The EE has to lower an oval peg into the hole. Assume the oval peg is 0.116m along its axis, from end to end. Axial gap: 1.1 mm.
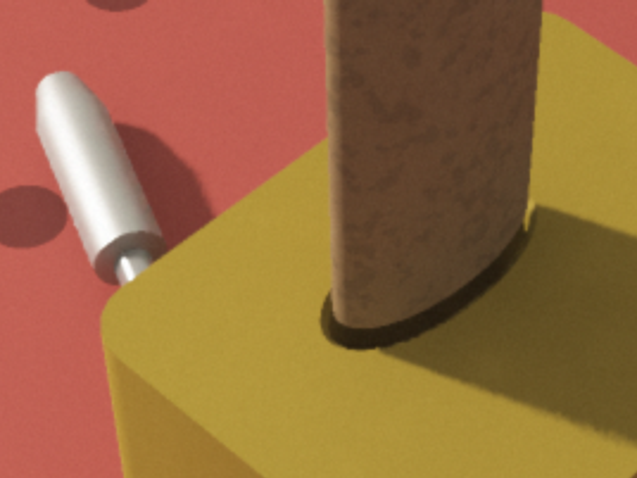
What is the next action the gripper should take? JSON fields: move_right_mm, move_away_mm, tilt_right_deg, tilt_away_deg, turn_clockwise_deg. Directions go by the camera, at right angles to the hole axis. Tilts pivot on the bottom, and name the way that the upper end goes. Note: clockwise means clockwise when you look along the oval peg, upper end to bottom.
{"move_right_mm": -0.1, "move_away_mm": 0.0, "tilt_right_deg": 0, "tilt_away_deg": 0, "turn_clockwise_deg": 0}
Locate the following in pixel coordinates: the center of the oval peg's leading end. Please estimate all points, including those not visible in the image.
(431, 258)
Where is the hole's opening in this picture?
(430, 265)
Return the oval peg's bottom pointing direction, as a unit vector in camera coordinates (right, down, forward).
[-0.04, 0.55, 0.83]
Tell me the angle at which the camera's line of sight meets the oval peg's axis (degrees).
41°
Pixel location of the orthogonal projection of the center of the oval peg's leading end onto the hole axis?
(430, 258)
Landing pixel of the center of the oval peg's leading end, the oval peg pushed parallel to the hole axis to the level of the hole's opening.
(431, 265)
